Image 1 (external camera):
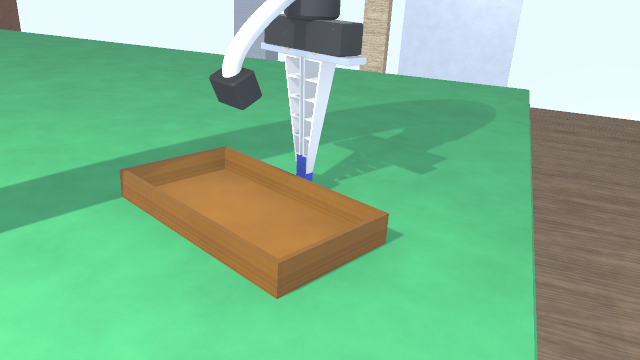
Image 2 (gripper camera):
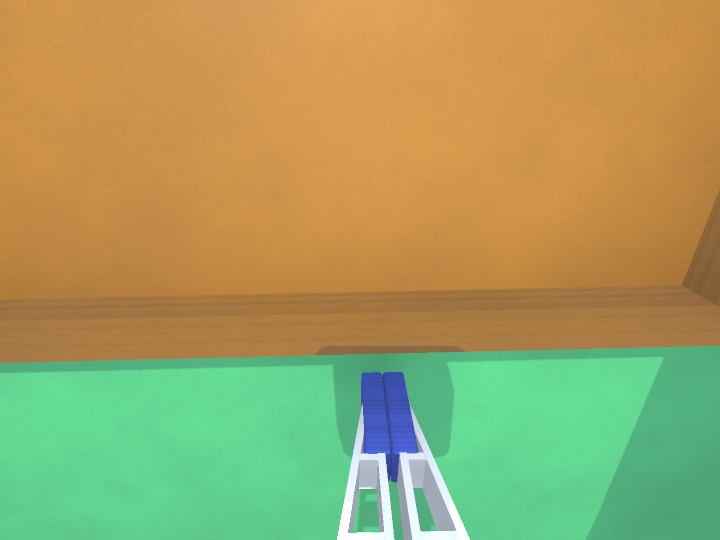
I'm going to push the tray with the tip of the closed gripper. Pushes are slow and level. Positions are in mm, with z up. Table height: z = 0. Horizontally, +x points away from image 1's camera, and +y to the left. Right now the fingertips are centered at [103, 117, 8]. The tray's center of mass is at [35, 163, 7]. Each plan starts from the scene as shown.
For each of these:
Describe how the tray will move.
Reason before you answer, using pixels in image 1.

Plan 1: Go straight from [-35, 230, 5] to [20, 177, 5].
Center of mass: [245, 210]
Path: [133, 250] to [225, 219]
Looking along the push, its line passes 1 mm right of the center of mass.
That leaves almost no lever to turn it.
Answer: It slides along with almost no turn.

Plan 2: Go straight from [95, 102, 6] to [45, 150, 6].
Center of mass: [245, 210]
Path: [319, 187] to [262, 207]
Looking along the push, its line passes 2 mm left of the center of mass.
That leaves almost no lever to turn it.
Answer: It slides along with almost no turn.

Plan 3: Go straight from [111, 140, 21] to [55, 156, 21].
Center of mass: [245, 210]
Path: [280, 164] to [257, 185]
Looking along the push, its line passes 1 mm left of the center of mass.
That leaves almost no lever to turn it.
Answer: It slides along with almost no turn.
